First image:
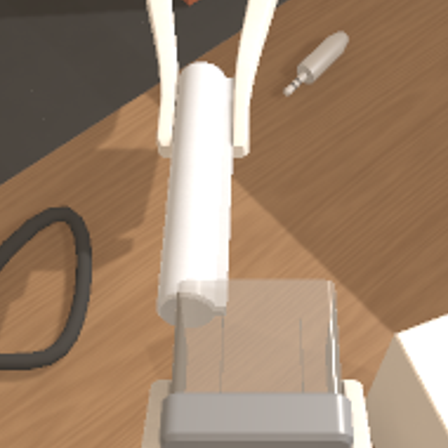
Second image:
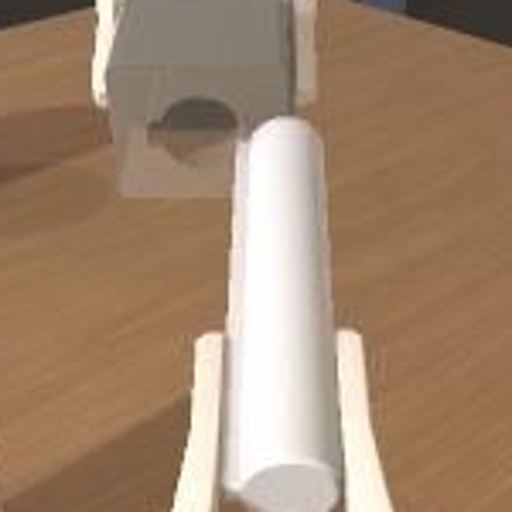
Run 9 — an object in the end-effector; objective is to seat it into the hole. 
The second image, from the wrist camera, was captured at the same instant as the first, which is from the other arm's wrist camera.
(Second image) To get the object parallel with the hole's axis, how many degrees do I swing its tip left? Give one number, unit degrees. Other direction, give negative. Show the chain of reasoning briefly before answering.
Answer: Tip at [286, 146]
50 mm back along its center line: [288, 349]
If it were straight, that would be at [291, 341]
The difference has a component of 2.6 px left
At about 7.37 px/mm, that's 2.6 / 7.37 = 0.4 mm
Its rear end leans asin(0.4 / 50) = 0° that way
Final answer: 0

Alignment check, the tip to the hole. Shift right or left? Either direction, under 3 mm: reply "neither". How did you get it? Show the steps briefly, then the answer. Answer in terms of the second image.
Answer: Tip at [286, 146], hole at [200, 133]
Gap along the axis ≈ 2.2 mm
Pushed straight in, it lands at [285, 139]
Its miss has a component of 85.8 px right
Scale that way ≈ 5.81 px/mm
Offset = 85.8 / 5.81 = 14.8 mm
Final answer: left
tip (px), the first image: [186, 313]
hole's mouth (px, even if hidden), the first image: [256, 318]
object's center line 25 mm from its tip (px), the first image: [192, 223]
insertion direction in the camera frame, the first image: [0.00, 0.86, -0.50]
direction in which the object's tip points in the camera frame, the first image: [-0.01, 0.85, -0.53]
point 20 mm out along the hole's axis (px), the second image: [194, 199]
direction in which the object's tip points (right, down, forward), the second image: [-0.02, -0.65, 0.76]
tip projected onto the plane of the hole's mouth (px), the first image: [185, 321]

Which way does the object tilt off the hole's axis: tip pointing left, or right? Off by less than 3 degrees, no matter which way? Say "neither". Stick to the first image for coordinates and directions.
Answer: neither

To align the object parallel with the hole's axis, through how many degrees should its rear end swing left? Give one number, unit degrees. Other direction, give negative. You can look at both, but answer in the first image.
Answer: +1
